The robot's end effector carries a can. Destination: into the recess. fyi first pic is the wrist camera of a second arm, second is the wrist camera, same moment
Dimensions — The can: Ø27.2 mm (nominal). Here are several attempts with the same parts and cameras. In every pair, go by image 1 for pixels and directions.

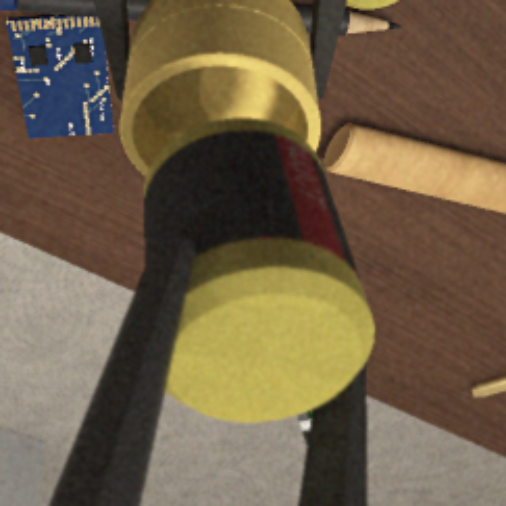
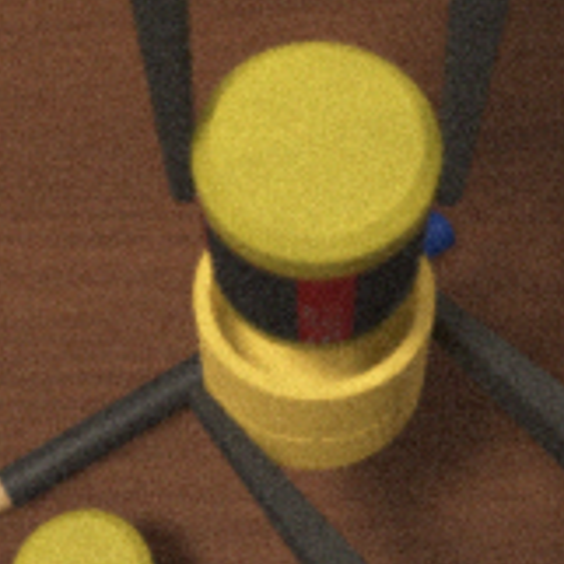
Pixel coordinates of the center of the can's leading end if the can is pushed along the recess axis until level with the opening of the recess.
[231, 125]

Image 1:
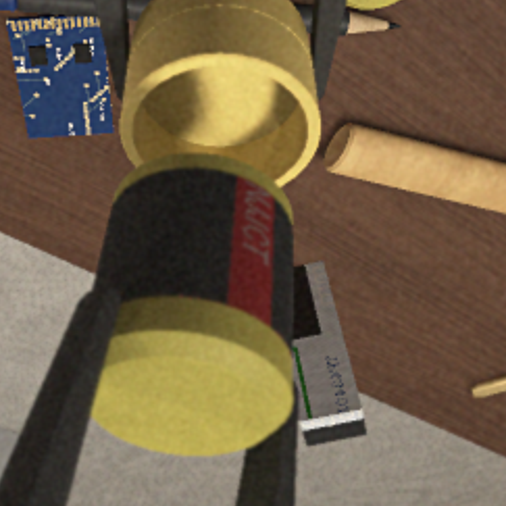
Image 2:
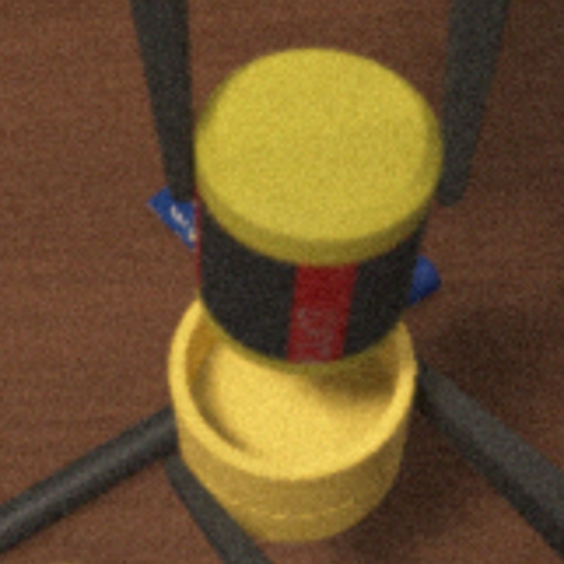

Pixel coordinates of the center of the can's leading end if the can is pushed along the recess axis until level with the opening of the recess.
[204, 139]

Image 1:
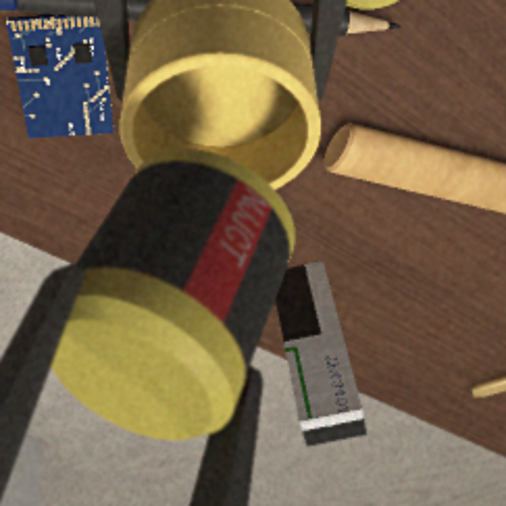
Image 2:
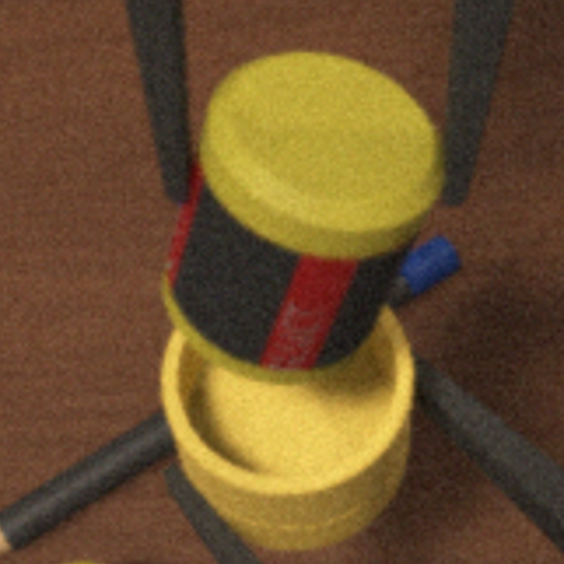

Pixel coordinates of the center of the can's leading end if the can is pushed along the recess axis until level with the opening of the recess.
[215, 151]

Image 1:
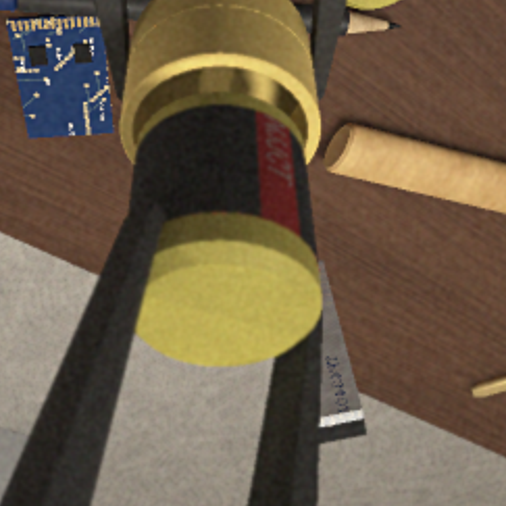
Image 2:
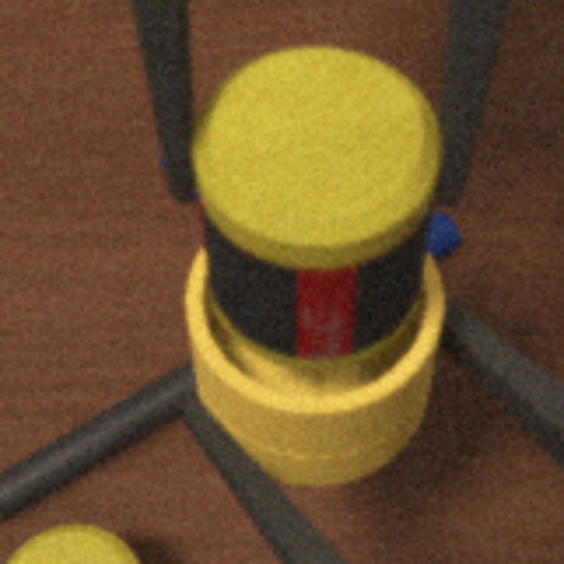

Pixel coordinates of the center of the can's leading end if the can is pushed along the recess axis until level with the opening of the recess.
[219, 134]
